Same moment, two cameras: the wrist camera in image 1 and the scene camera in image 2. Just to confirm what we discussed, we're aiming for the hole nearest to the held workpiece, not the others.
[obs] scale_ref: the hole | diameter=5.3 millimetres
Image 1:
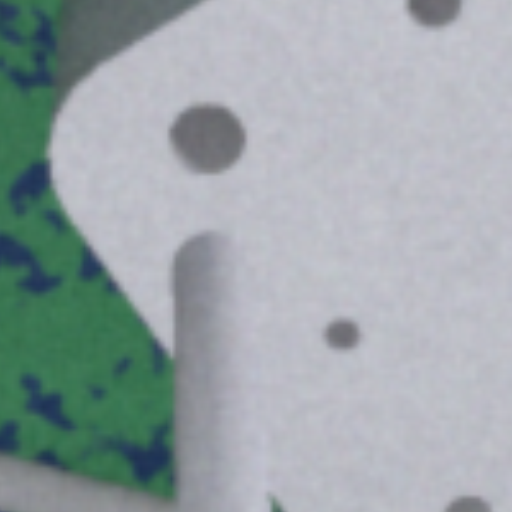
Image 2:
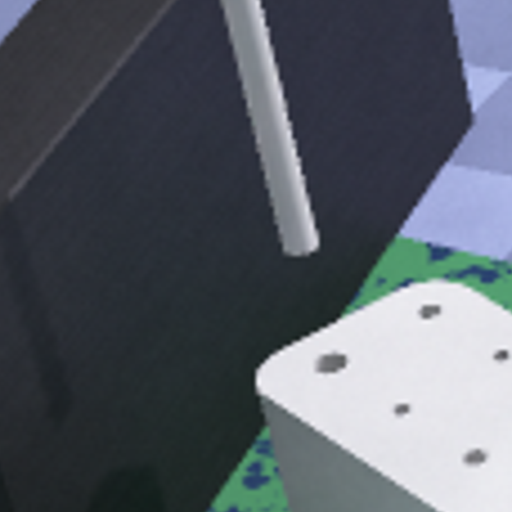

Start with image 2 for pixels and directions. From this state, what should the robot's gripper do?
It's lined up and straight, so push it straight in.

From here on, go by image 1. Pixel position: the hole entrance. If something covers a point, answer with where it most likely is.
(206, 139)

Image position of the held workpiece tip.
(212, 267)

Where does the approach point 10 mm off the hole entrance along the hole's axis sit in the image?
(209, 199)

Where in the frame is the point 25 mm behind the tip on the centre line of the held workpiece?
(221, 470)

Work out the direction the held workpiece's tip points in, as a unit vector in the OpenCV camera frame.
[0.02, -0.49, 0.87]

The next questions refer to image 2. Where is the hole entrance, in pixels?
(329, 363)

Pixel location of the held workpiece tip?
(300, 245)

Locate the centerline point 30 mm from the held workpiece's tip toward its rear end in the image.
(255, 62)

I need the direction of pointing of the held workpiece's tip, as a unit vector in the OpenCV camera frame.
[0.06, 0.76, 0.65]

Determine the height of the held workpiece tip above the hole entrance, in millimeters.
20.4 mm

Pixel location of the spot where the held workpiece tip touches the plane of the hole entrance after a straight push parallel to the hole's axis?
(329, 363)

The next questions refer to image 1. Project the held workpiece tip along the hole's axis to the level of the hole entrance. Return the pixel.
(205, 139)
